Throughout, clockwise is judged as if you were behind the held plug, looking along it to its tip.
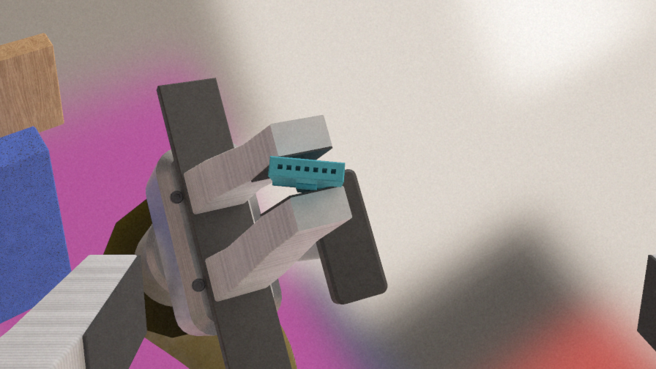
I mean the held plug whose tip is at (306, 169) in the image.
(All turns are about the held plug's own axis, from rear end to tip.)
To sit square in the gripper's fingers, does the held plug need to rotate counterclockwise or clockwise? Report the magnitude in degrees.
20° clockwise
